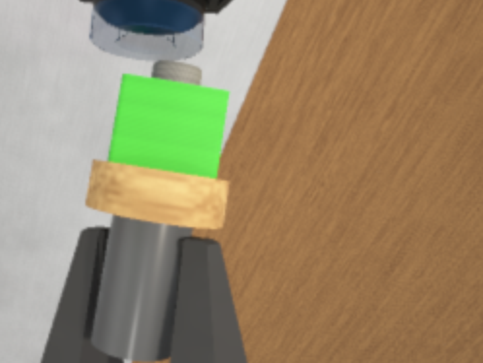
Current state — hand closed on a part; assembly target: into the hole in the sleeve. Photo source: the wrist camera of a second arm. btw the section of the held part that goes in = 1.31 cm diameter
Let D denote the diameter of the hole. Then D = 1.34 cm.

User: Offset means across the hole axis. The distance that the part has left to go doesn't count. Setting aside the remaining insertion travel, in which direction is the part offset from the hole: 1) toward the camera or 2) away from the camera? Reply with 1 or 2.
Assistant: 2

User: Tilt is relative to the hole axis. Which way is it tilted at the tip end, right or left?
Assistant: right

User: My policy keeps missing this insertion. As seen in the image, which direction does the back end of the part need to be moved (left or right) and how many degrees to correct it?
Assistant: Right, 4.8 degrees

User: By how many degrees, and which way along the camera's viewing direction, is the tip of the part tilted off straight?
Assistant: 4.2° toward the camera

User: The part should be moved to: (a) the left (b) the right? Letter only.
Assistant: a

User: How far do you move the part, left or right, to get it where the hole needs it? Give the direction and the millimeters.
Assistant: 8.4 mm left
